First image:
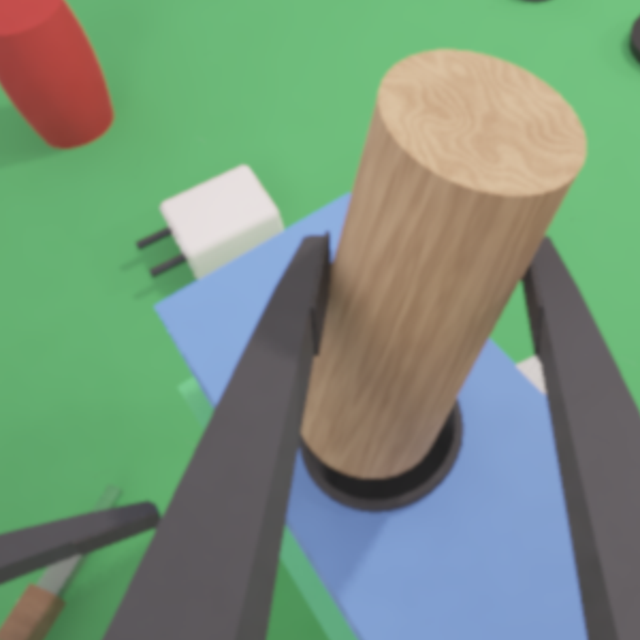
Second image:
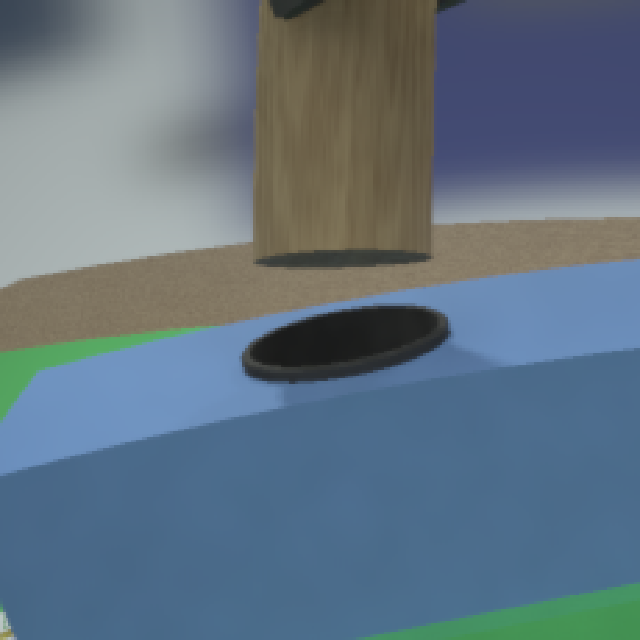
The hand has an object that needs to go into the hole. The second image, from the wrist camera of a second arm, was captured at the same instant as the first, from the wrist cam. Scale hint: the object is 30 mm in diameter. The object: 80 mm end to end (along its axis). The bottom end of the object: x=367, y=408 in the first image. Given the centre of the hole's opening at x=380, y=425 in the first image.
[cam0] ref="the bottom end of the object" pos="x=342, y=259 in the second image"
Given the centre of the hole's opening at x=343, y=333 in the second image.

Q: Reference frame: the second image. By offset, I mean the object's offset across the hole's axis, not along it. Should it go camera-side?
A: No.
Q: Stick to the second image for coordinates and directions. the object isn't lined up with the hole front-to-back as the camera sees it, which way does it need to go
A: back, away from the camera
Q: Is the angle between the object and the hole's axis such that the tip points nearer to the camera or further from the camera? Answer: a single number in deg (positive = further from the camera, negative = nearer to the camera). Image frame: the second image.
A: -17
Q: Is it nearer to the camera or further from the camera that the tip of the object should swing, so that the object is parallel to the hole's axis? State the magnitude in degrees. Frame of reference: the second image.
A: Further, 17°
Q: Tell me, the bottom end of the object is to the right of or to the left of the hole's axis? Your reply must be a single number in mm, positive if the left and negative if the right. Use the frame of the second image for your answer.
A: -2
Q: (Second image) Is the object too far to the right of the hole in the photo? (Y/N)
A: Y
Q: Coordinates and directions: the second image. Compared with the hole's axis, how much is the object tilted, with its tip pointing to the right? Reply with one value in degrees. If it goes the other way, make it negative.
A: -9
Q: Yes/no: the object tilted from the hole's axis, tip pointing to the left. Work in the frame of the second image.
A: Yes
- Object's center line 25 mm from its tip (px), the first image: x=394, y=340
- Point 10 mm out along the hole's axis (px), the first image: x=374, y=403
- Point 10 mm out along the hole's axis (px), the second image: x=334, y=279
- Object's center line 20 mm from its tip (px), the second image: x=343, y=145
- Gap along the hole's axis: 14 mm
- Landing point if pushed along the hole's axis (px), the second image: x=354, y=335
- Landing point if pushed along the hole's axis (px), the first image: x=375, y=438
